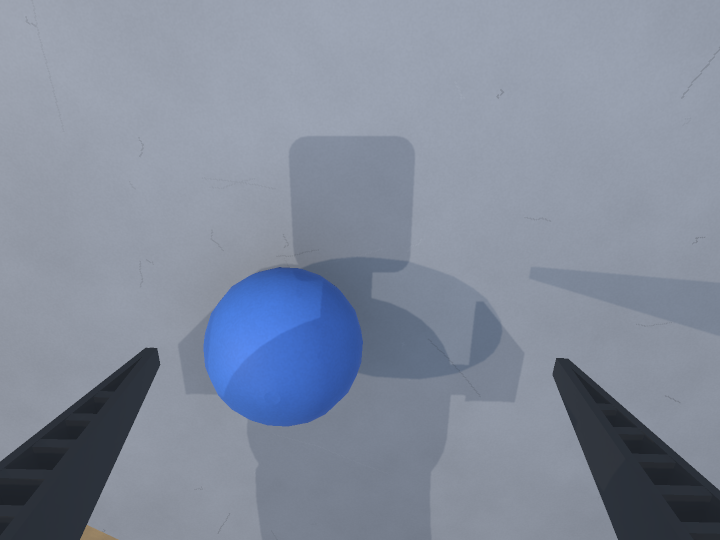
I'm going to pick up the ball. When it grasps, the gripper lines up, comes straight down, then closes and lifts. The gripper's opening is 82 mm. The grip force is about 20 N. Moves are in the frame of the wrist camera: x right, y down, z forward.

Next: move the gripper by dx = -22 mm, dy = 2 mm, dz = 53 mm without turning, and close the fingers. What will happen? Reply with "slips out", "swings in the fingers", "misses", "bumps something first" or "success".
success
